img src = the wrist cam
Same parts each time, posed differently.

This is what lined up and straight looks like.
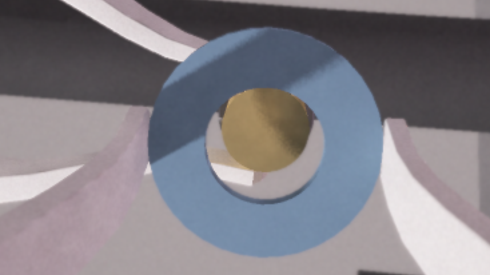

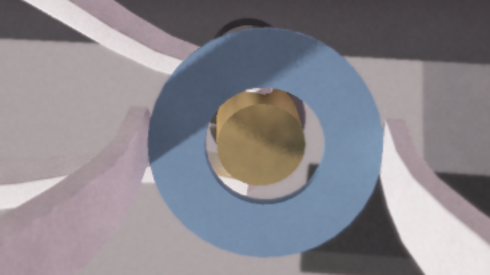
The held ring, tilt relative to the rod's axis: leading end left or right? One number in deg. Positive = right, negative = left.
3
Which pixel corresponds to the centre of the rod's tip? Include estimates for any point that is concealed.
[261, 145]

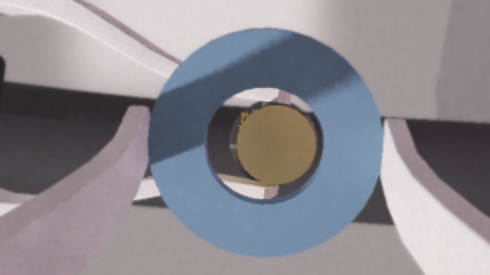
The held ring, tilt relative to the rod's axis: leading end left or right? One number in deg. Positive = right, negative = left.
2
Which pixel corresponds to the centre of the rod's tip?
[276, 144]

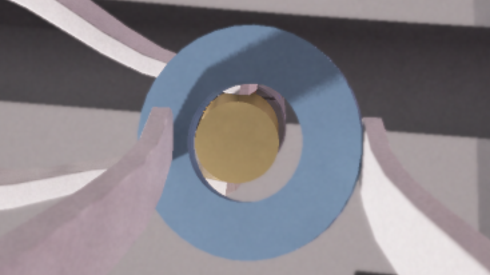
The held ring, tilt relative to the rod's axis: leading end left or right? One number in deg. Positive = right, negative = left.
16
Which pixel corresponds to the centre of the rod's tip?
[236, 143]

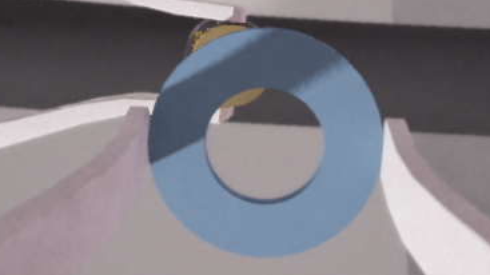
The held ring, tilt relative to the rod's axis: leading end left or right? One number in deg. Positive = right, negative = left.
6
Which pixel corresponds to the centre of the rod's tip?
[231, 66]
